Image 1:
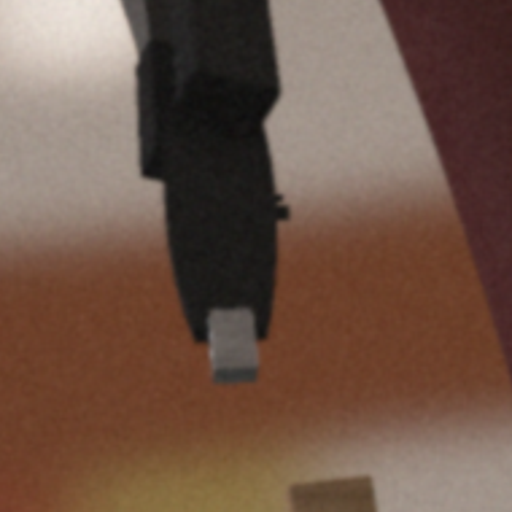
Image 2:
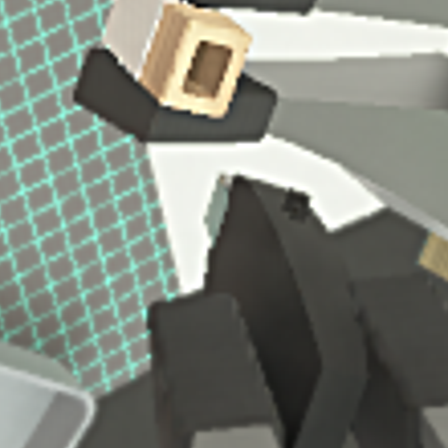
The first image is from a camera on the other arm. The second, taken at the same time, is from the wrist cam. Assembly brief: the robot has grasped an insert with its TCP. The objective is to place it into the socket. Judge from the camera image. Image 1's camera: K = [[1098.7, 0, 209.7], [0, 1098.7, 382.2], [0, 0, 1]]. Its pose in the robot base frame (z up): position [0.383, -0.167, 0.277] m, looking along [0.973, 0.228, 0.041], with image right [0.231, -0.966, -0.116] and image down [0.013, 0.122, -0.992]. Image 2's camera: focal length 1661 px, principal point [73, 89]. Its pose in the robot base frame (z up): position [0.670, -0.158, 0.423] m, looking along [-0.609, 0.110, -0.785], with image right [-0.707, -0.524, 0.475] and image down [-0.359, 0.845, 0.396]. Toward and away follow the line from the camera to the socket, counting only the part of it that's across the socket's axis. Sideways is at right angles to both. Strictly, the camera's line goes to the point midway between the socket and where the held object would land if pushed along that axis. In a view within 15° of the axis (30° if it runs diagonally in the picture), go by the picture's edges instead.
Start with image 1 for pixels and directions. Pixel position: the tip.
[235, 375]
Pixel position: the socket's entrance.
[326, 483]
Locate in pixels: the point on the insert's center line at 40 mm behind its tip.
[215, 161]
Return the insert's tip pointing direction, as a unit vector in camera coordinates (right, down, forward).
[0.07, 0.85, -0.52]
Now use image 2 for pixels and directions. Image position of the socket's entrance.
[207, 70]
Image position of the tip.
[228, 201]
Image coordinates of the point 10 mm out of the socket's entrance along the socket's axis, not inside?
[239, 99]
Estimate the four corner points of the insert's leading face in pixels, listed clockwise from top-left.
[218, 171], [254, 180], [237, 231], [202, 221]
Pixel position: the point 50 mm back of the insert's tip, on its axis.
[302, 376]
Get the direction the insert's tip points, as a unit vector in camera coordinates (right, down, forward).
[-0.04, -0.24, 0.97]
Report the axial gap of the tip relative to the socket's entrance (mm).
16.6 mm
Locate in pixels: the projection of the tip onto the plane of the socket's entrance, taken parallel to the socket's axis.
[176, 146]
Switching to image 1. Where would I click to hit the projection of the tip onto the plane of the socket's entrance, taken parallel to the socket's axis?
[249, 492]
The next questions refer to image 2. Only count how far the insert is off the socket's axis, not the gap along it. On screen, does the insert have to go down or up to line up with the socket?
Up
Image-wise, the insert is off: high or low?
Low
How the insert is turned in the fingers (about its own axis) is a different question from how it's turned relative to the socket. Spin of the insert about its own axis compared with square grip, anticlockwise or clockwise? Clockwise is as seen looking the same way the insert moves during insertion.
clockwise
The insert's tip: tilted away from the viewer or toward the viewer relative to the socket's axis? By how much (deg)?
away, 16 degrees
